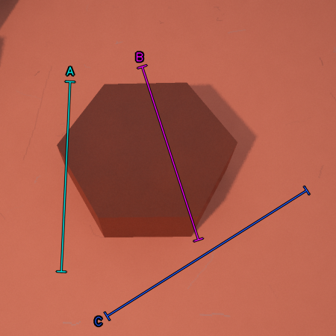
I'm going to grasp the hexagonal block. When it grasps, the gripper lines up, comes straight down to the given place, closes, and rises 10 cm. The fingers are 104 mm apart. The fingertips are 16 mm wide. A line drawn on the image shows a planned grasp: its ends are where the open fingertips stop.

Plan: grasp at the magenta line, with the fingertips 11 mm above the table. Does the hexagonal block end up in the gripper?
Yes.
